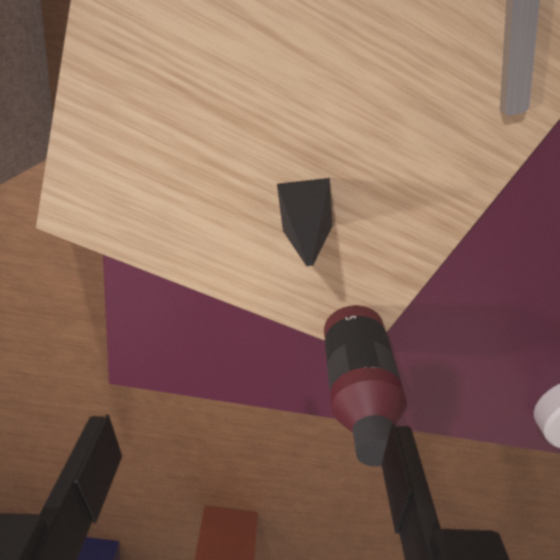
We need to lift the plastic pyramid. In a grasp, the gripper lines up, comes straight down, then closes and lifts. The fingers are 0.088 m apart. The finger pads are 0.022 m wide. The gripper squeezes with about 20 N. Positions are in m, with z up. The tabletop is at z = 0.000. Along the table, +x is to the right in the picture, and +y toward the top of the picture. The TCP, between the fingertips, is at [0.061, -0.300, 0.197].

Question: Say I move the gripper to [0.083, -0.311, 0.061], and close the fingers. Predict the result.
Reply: It's held firmly, and lifts cleanly.

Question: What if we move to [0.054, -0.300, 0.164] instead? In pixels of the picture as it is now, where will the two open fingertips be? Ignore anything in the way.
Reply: [127, 363] and [349, 370]

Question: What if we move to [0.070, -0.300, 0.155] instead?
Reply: [175, 347] and [386, 353]
